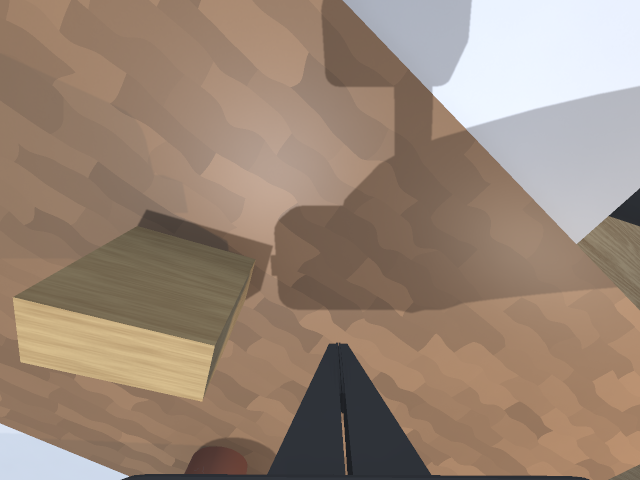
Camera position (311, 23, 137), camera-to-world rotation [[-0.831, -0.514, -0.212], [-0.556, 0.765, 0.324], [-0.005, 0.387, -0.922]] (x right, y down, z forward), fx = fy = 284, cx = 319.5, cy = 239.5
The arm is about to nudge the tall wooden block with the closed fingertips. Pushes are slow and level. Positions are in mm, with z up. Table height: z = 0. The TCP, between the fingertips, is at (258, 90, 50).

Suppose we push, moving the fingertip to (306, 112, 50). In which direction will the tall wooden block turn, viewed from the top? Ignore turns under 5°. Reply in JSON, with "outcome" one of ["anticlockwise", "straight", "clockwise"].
{"outcome": "straight"}
